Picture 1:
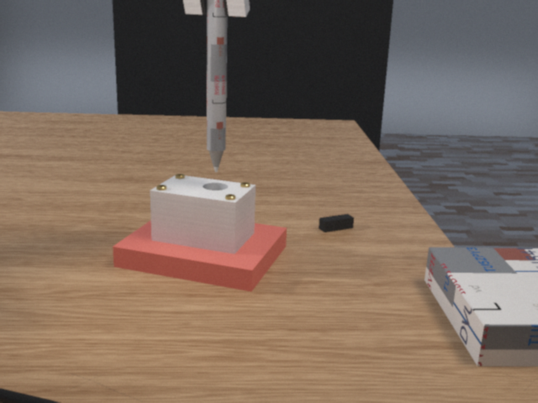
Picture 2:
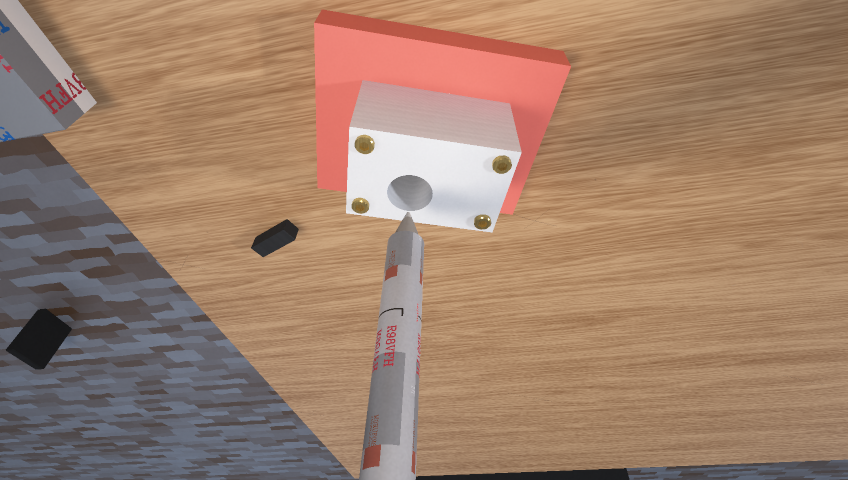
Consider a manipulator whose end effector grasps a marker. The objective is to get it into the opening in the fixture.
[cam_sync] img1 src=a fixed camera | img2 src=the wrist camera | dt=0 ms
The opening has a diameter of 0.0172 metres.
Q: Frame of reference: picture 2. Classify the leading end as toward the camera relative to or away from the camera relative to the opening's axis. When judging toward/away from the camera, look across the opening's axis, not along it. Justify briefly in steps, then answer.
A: Picture 2: leading end at [408, 213], opening at [409, 193]
Picture 1: leading end at [216, 172], opening at [215, 186]
Let g be the gap along the axis, d the offset away from picture 2's camera, and s the offset to the right in picture 2
s ≈ 0.0 mm
In picture 2 it looks 7.0 mm out along the axis: 0.62 g + 0.78 d = 7.0
In picture 1 it looks 9.6 mm out along the axis: 0.95 g + 0.29 d + 0.1 s = 9.6
Solving: g = 9.7 mm, d = 1.2 mm
So: Away
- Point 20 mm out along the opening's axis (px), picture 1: [215, 157]
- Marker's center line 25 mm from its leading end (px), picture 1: [216, 135]
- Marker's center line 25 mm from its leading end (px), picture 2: [404, 264]
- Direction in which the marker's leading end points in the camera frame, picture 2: [0.03, -0.70, 0.71]
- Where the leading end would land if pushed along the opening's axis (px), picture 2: [409, 196]
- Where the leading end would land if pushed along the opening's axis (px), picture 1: [216, 186]
